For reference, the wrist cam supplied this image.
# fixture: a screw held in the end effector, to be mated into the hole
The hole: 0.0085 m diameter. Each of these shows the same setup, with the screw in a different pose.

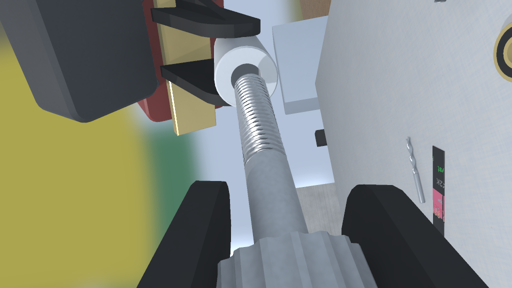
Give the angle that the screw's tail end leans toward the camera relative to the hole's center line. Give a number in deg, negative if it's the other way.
-11
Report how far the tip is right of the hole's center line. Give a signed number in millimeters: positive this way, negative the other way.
0.2

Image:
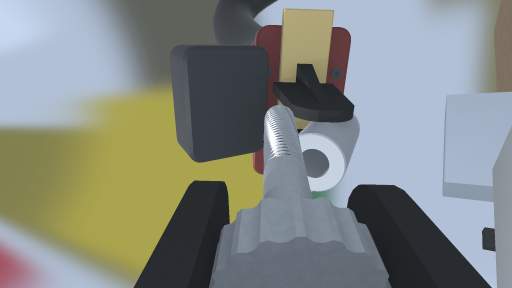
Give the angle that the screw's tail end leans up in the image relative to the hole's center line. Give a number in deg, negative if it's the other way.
-7
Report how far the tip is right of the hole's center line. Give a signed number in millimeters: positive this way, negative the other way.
-9.7

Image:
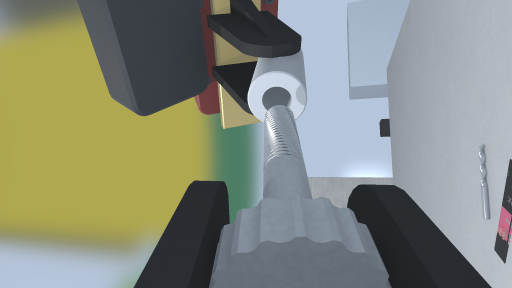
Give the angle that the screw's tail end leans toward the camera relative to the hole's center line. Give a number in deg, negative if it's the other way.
8
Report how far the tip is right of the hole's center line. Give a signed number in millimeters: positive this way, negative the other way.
1.1

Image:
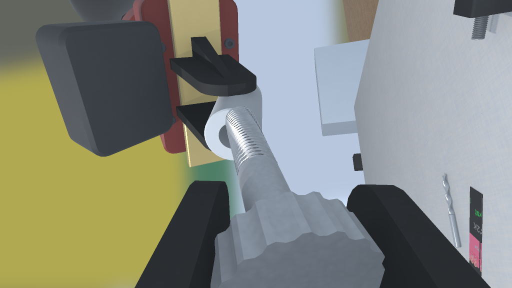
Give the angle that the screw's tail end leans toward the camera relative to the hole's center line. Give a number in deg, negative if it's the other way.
3
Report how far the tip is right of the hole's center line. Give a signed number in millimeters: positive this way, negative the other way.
1.0

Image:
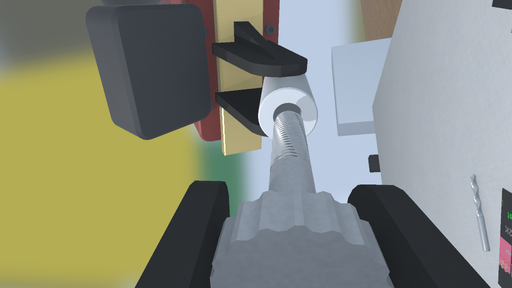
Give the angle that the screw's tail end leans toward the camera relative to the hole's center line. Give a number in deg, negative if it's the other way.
3
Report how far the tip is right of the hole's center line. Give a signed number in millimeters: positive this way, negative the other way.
0.0

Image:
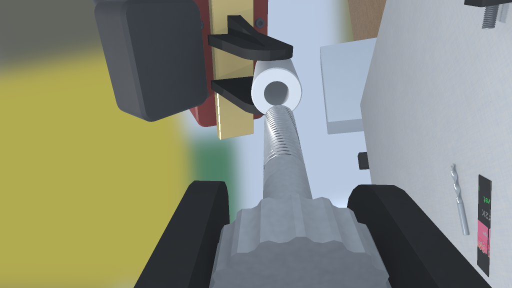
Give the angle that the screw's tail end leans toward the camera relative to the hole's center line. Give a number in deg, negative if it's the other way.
0
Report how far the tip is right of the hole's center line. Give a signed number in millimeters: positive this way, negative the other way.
0.0

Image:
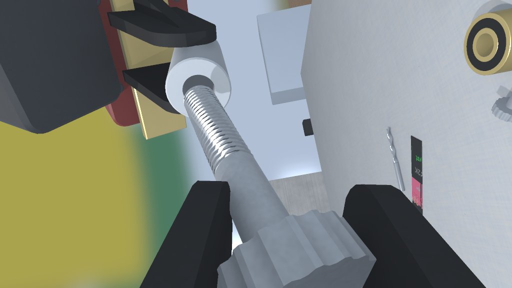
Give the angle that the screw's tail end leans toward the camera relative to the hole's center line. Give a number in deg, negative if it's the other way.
-5
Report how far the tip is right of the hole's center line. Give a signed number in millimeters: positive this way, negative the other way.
0.0

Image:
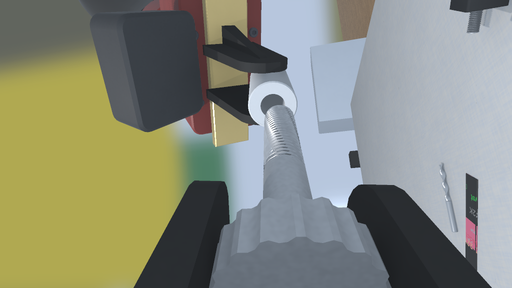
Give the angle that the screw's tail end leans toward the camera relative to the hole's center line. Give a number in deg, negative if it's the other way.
0
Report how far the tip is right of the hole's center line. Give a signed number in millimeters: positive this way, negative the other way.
1.2
